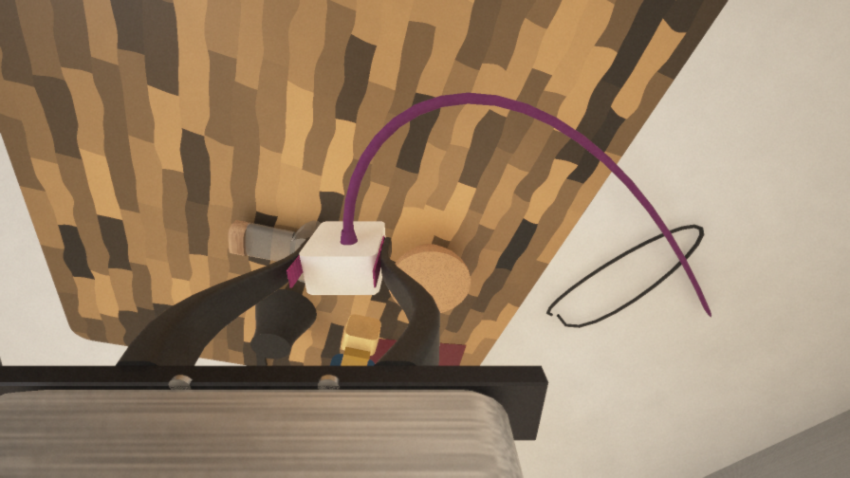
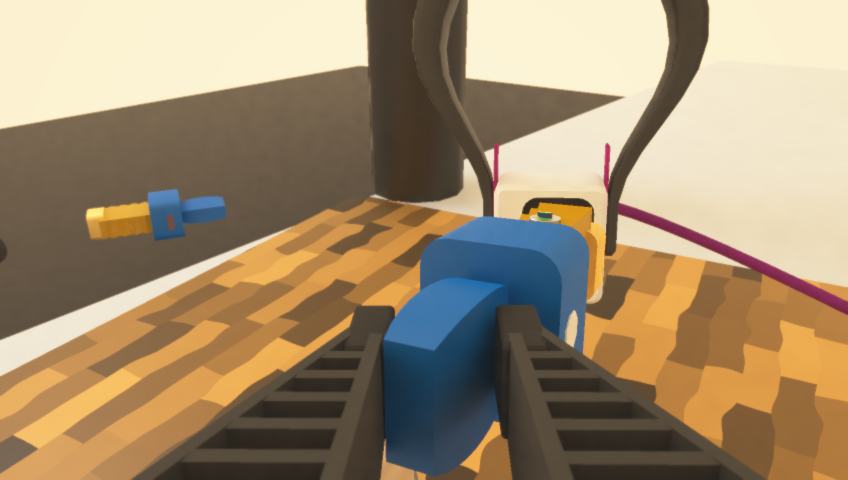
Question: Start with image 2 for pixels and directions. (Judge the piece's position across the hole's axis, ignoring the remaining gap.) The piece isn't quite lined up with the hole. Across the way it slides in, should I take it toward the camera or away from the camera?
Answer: away
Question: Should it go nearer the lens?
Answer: No
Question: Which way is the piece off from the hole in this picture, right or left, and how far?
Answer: Right, 3.3 mm
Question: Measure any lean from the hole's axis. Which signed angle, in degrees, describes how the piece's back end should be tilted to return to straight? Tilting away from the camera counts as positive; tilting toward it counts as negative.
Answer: +4°
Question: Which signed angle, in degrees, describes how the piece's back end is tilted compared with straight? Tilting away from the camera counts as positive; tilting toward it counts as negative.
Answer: -4°
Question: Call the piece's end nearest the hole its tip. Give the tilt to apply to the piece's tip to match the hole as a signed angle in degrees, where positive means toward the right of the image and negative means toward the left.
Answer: -16°
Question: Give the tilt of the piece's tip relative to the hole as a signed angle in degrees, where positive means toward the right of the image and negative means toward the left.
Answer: +16°
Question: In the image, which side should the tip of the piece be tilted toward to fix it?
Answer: Left
